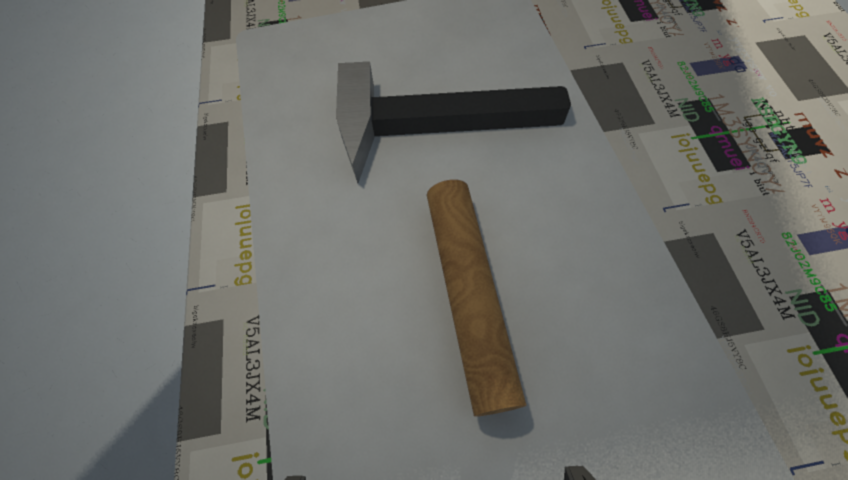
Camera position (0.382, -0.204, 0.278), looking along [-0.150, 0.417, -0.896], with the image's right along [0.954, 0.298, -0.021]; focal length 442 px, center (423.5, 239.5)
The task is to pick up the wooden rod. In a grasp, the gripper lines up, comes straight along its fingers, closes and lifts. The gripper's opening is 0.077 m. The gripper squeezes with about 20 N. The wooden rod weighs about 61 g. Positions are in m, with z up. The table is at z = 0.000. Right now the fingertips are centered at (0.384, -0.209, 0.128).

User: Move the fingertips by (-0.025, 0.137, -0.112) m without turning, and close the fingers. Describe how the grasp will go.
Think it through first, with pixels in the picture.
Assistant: Open fingertips: (399, 236) and (515, 232)
Their height above the table: 0.016 m
Way in: clear.
The fingers overlap it by 0.022 m from their tips.
Width at the pads: 0.030 m
Once gripped, the pads press on it about 10° from head-on.
Weight: about 61 g
Center of mass: (470, 288)
The pads can hold that.
Answer: It's held firmly, and lifts cleanly.

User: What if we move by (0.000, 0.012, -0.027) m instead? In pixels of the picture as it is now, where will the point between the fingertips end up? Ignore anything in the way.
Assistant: (444, 439)

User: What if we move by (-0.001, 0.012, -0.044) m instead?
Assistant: (440, 440)
